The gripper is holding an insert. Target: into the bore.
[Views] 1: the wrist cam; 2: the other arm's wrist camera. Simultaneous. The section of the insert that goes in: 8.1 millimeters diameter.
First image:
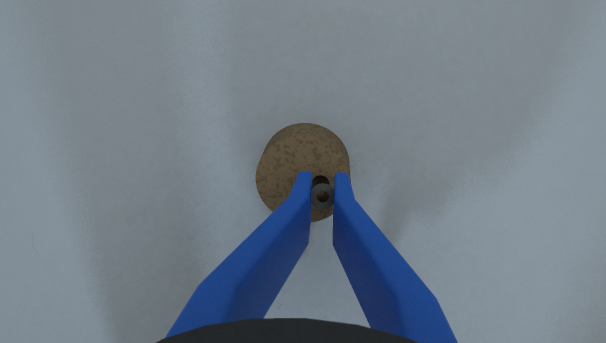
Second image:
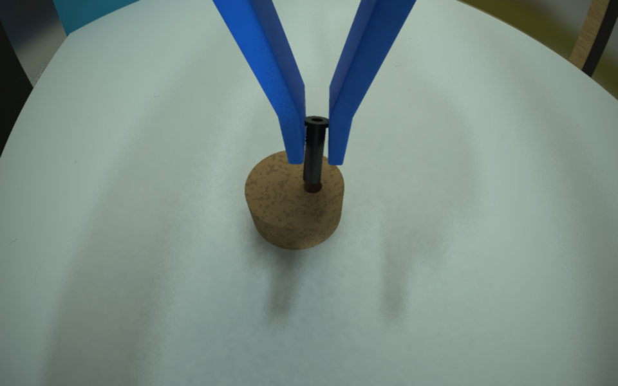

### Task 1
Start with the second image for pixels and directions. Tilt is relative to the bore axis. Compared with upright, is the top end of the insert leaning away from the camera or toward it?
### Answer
away

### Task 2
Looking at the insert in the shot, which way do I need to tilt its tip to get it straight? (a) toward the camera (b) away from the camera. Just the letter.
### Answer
b

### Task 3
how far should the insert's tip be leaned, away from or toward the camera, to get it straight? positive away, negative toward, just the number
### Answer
+20°

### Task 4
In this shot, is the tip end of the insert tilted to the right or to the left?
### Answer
It's tilted to the left.

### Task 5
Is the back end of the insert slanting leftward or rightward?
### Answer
It slants rightward.
